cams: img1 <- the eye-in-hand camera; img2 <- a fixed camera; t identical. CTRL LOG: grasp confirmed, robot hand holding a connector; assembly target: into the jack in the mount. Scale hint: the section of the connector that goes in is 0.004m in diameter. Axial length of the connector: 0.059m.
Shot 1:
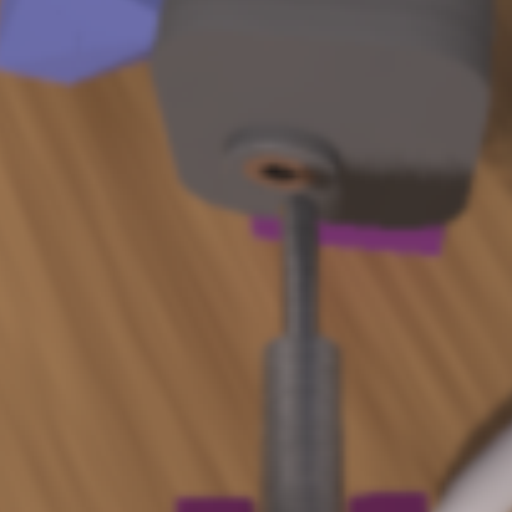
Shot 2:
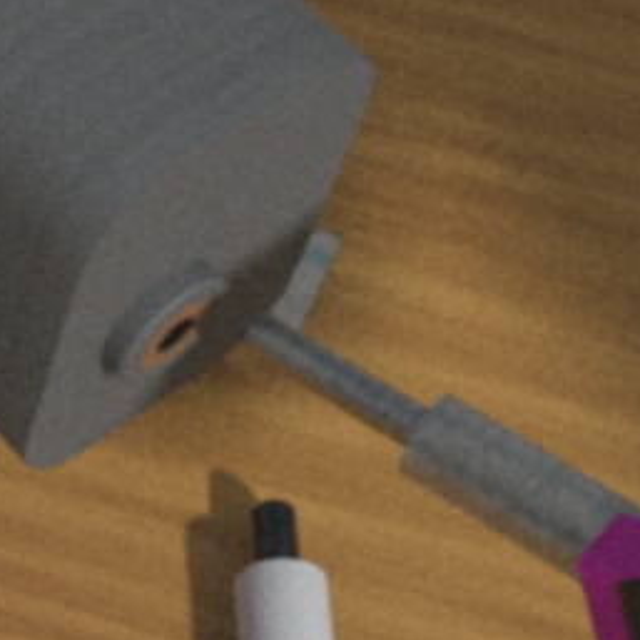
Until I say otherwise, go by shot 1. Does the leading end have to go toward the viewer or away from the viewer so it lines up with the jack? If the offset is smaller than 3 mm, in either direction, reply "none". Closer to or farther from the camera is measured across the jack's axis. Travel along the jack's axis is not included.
Away
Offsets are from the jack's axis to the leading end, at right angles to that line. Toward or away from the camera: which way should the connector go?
Away from the camera
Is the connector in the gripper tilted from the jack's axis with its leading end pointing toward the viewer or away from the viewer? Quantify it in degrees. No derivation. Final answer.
Away, 10.8°
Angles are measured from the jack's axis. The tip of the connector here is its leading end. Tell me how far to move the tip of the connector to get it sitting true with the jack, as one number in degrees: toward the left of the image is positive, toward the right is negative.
-7.6°
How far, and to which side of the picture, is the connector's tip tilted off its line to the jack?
7.6° to the left
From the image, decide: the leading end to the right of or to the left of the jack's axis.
Right
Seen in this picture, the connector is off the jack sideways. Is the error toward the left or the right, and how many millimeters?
Toward the right, 2.6 mm
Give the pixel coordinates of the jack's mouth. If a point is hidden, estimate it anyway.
(278, 172)
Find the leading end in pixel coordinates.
(298, 201)
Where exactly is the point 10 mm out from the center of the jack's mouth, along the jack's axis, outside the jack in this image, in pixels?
(266, 256)
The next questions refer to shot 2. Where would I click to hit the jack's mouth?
(175, 334)
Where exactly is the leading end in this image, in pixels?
(251, 328)
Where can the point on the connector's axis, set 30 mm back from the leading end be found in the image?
(551, 509)
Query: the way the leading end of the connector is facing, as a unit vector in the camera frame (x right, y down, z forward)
[-0.71, -0.47, 0.52]
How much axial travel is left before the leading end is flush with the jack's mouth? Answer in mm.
5.2 mm
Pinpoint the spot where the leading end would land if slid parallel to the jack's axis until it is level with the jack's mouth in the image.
(210, 288)
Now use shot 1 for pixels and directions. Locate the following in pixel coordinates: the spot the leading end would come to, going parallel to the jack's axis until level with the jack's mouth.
(304, 157)
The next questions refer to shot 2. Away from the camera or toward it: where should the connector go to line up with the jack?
Away from it
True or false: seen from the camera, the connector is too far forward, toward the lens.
True
